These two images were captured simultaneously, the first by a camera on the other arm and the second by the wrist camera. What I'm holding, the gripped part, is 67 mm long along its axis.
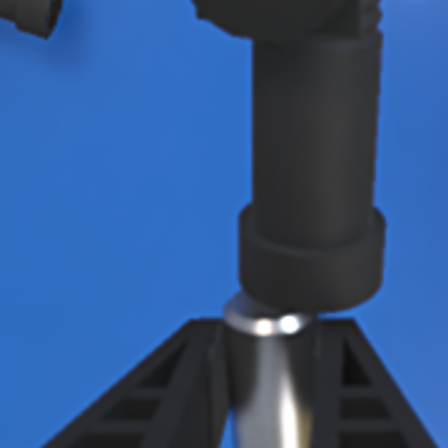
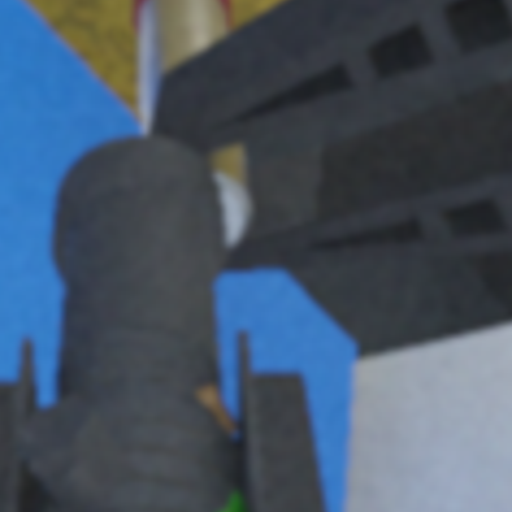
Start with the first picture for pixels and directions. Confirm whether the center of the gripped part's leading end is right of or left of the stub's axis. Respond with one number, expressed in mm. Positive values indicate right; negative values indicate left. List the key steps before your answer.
Leading end at [310, 277], stub at [269, 301]
Gap along the axis ≈ 0.8 mm
Pushed straight on, it lands at [310, 282]
Its miss has a component of 41.6 px right
Scale that way ≈ 7.0 px/mm
Offset = 41.6 / 7.0 = 5.9 mm
So: 5.9
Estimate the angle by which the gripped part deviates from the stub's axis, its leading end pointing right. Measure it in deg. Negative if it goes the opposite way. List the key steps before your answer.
Leading end at [310, 277]
30 mm back along its center line: [315, 81]
If it were straight, that would be at [303, 79]
The difference has a component of 12.2 px right
At about 7.55 px/mm, that's 12.2 / 7.55 = 1.6 mm
Its tail end leans asin(1.6 / 30) = 3° that way, so its leading end points left
So: -3
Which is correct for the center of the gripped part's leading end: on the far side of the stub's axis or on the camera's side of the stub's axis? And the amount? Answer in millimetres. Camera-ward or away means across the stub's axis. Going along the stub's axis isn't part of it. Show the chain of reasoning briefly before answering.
The first picture: leading end at [310, 277], stub at [269, 301]
The second picture: leading end at [139, 208], stub at [197, 221]
Let g be the gap along the axis, d the offset away from the first picture's camera, and s the offset to the right in the first picture
s ≈ 5.9 mm
In the first picture it looks 3.1 mm out along the axis: 0.87 g + 0.5 d - 0.01 s = 3.1
In the second picture it looks -7.1 mm across the axis (right is positive): -0.9 d - 0.44 s = -7.1
Solving: g = 0.8 mm, d = 5.0 mm
So: 5.0 mm to the far side
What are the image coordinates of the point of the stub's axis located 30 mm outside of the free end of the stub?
[258, 99]
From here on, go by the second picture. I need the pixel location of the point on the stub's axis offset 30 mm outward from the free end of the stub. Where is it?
[208, 380]
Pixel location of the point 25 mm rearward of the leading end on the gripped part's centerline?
[139, 326]
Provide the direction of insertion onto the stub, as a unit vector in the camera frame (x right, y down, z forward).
[0.02, -0.42, 0.91]
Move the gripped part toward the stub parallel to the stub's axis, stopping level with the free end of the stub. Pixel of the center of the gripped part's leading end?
[139, 204]
